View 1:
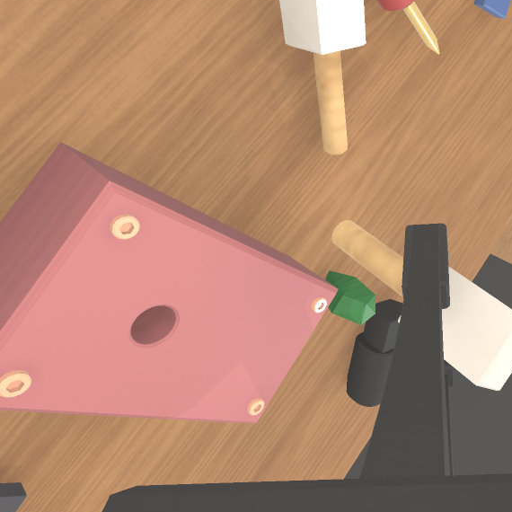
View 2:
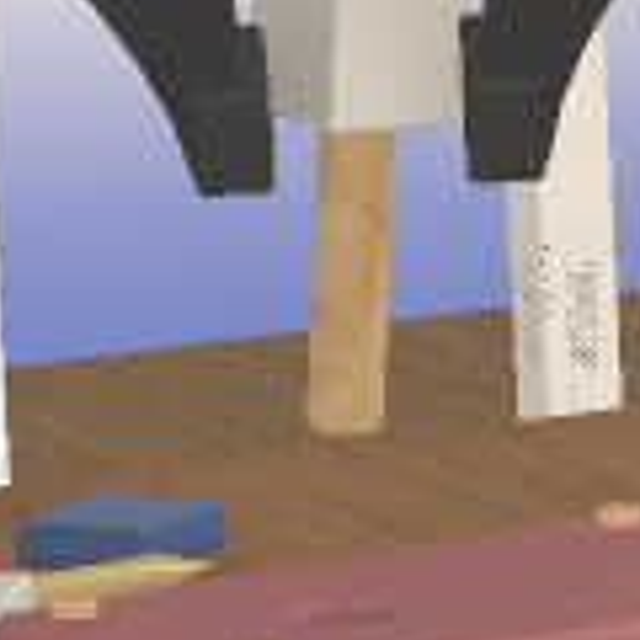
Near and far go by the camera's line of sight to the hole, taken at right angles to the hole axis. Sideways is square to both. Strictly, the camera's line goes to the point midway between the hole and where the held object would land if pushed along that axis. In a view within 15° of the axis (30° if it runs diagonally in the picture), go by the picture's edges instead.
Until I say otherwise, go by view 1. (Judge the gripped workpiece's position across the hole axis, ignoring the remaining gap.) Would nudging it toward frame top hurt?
Yes
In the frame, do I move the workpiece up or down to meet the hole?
down
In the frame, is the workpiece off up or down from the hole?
up
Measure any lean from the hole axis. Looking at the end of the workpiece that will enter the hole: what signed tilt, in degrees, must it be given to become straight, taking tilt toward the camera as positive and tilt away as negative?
-3.9°
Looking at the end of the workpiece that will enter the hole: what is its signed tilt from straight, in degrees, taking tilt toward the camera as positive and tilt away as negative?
3.9°
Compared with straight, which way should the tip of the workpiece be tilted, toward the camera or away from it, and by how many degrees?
Away from the camera, 3.9°
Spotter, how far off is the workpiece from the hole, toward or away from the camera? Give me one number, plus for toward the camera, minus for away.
-15.2 mm
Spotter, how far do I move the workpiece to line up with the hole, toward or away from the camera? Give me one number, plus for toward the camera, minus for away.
+15.2 mm
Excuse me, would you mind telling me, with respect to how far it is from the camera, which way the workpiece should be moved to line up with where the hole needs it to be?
Nearer the camera
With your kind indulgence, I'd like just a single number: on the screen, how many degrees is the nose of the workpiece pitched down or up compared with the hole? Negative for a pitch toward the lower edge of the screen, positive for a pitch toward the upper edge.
+4.7°
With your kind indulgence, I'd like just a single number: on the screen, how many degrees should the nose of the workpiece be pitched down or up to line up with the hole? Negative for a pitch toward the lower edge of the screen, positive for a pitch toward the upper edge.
-4.7°
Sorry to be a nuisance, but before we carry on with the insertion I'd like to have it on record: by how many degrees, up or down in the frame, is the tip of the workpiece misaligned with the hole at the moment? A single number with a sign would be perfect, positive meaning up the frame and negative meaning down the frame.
+4.7°
